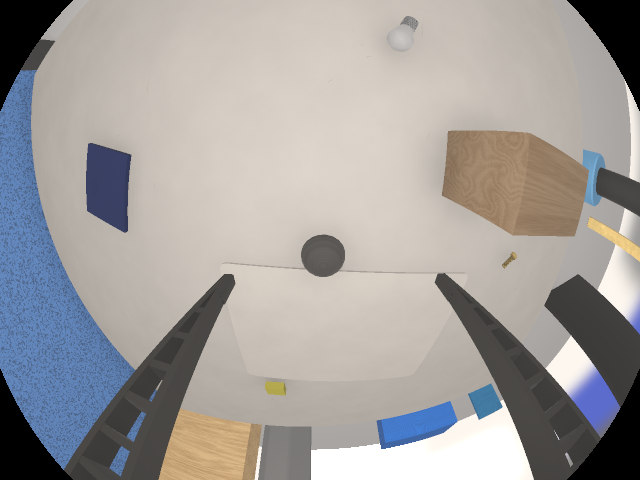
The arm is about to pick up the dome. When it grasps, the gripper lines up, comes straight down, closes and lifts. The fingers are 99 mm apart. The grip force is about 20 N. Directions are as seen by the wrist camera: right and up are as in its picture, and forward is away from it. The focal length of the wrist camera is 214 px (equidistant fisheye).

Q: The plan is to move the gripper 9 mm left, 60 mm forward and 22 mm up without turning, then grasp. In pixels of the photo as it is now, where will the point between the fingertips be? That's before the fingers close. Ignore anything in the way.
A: (319, 235)

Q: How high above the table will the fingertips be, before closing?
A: 15 mm

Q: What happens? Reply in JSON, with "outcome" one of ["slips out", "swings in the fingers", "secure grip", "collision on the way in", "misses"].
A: {"outcome": "misses"}

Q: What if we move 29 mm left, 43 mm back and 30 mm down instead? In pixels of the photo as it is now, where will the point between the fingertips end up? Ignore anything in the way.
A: (256, 396)

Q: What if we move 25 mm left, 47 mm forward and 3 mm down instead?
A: (296, 272)

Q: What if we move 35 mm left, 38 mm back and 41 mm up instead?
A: (232, 166)

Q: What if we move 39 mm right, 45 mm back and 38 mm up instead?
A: (477, 177)
